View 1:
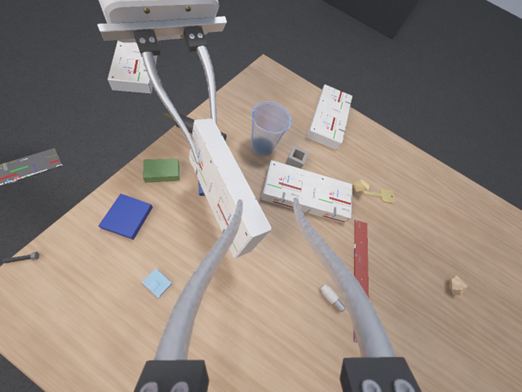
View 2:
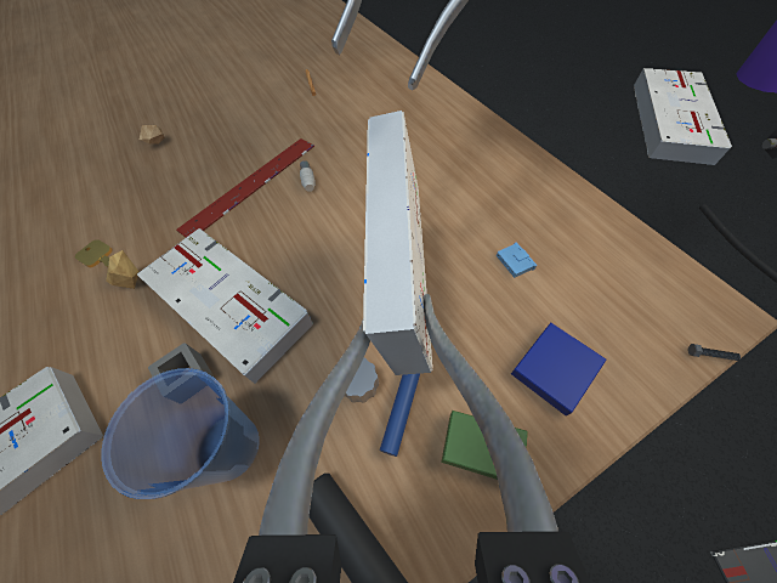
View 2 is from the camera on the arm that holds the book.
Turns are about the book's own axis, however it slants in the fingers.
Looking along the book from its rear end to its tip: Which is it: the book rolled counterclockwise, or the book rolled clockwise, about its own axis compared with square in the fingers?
counterclockwise
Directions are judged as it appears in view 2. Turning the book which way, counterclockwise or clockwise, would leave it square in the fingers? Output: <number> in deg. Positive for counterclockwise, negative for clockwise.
-10
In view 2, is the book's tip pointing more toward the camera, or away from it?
away
